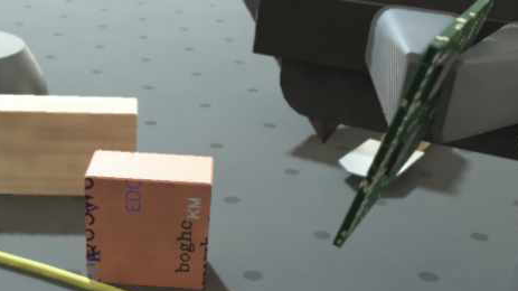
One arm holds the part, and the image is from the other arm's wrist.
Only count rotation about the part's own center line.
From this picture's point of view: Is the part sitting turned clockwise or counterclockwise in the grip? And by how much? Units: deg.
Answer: clockwise, 14.5 deg
